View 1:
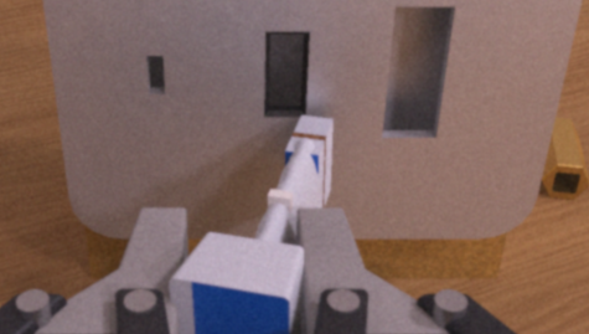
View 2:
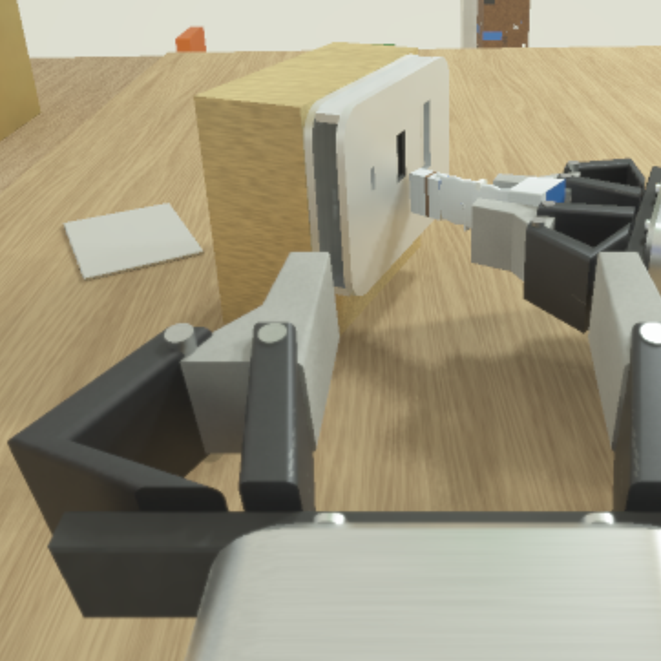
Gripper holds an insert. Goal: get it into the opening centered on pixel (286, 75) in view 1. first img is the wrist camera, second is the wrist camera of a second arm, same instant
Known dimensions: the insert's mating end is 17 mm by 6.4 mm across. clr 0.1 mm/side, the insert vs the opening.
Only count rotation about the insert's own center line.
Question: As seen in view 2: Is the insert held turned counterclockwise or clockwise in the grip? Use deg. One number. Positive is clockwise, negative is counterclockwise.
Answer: -1
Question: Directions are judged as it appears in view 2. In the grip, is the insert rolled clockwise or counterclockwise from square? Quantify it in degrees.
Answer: 1 degree counterclockwise
